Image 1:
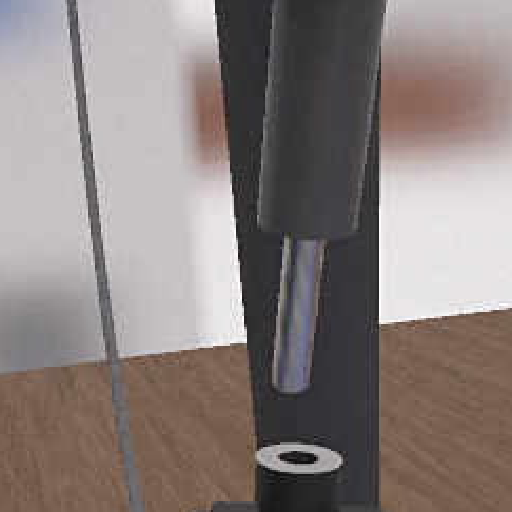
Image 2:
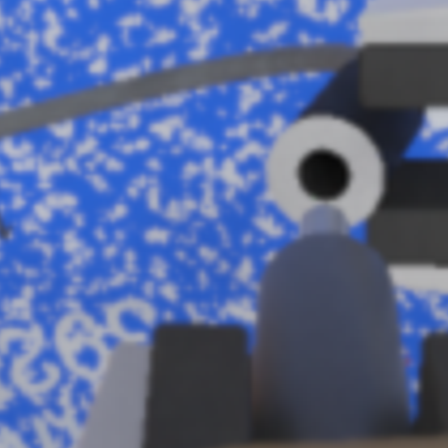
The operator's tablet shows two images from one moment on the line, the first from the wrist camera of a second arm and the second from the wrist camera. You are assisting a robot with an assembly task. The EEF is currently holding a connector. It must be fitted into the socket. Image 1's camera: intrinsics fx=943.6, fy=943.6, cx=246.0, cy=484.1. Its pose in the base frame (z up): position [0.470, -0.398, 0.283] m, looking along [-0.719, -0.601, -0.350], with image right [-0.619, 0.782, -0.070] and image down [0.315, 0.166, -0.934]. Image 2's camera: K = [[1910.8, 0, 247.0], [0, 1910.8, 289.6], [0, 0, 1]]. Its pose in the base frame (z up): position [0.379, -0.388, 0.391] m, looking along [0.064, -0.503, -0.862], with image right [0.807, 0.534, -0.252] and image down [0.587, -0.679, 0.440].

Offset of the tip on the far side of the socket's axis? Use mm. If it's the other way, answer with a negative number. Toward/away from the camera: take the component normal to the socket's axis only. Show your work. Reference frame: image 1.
Image 1: tip at (289, 387), socket at (298, 458)
Image 2: tip at (324, 226), socket at (324, 174)
Let g be the gap along the axis, d the offset away from image 1's camera, and s the offset to the right in image 1
s ≈ -1.5 mm
In image 1 it looks 7.6 mm out along the axis: 0.94 g + 0.33 d = 7.6
In image 2 it looks 2.4 mm across the axis (right is positive): -0.84 d - 0.55 s = 2.4
Solving: g = 8.7 mm, d = -1.9 mm
Answer: -1.9

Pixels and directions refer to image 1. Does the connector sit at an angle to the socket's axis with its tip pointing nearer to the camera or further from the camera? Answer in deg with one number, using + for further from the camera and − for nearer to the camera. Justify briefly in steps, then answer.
If it were straight, the connector would be seen about 75° from end-on
It's seen about 62° from end-on
Its back end leans 75 - 62 = 13° nearer to the camera, so its tip points further from the camera
Answer: 13

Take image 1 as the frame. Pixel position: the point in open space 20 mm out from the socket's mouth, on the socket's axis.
(309, 279)

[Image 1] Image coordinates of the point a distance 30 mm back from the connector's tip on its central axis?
(320, 93)

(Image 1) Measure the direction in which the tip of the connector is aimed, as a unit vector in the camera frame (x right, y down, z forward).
[-0.07, 0.83, 0.56]

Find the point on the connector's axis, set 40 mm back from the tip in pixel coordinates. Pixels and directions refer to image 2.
(329, 416)

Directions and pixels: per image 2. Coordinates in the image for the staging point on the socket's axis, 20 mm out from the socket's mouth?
(266, 252)

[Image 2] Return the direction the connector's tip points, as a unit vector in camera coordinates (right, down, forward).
[0.03, -0.31, 0.95]

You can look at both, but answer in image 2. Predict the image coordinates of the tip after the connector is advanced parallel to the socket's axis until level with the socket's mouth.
(346, 193)

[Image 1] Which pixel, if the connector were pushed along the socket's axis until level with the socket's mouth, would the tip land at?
(285, 463)

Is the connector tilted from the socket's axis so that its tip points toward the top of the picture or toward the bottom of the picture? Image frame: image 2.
down

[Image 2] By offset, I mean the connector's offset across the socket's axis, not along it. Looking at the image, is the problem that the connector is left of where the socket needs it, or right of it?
It's right of it.

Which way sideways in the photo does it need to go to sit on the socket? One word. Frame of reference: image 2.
left
